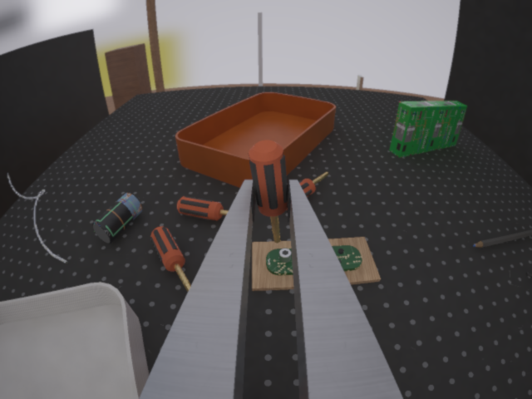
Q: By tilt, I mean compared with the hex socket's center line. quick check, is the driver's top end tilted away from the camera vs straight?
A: no

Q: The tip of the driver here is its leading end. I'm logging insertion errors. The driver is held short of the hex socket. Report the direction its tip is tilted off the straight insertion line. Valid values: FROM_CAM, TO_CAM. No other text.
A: FROM_CAM

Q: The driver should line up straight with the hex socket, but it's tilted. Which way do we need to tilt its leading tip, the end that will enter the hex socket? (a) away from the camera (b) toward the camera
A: b

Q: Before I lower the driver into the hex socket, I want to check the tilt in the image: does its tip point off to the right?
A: Yes

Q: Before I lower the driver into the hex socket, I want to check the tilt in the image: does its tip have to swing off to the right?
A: No

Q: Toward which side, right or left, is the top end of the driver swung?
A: left

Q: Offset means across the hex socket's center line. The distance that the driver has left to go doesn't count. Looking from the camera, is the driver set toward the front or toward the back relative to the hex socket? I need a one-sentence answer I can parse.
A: It is set toward the front.

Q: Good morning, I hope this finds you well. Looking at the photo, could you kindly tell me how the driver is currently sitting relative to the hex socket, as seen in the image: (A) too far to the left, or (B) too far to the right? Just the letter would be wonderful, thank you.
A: A
